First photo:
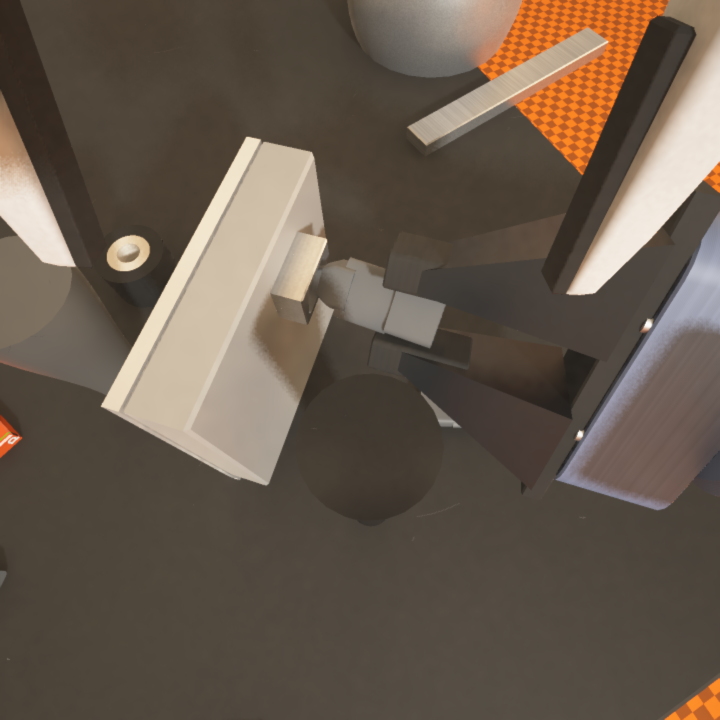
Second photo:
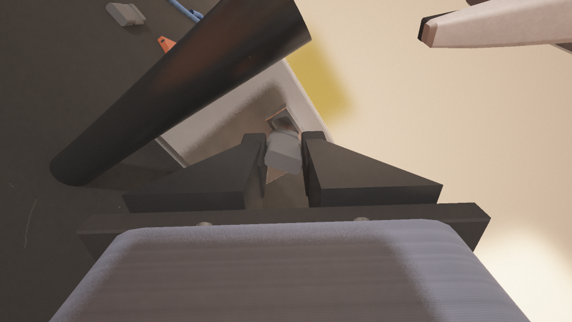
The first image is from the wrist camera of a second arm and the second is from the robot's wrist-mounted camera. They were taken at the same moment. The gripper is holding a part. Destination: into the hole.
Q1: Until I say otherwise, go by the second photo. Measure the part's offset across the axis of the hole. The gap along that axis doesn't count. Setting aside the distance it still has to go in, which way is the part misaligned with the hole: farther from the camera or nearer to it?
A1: Farther

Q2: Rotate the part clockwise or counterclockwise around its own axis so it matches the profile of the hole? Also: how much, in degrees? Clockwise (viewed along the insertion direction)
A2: Clockwise, 37.0°

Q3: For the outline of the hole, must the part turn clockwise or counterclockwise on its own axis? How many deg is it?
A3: Clockwise, 37.0°

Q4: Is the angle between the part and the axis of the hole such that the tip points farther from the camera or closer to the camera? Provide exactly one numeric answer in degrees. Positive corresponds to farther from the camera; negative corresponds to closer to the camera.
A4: 3.9

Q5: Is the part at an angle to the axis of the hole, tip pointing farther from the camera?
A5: Yes

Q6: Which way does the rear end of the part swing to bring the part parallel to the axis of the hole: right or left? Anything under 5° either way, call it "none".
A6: none
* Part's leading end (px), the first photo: (322, 280)
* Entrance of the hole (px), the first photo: (317, 282)
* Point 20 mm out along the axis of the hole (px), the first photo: (388, 301)
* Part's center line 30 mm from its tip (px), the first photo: (425, 315)
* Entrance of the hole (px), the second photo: (286, 129)
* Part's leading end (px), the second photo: (286, 133)
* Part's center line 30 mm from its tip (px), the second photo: (283, 158)
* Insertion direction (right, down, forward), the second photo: [-0.02, -0.48, 0.87]
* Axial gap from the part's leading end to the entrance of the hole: 0.5 mm
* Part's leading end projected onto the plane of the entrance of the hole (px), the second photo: (286, 133)
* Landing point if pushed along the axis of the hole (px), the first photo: (320, 280)

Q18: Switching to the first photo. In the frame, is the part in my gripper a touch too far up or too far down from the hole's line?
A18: up

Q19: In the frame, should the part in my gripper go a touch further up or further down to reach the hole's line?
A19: down

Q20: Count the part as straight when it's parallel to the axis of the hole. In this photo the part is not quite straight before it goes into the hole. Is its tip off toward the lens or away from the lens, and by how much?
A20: Away from the lens, 2.1°

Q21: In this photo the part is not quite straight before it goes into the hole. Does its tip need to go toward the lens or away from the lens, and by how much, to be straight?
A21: Toward the lens, 2.1°

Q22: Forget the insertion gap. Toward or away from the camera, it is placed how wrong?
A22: Too far away from the camera

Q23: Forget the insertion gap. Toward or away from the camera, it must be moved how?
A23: Toward the camera
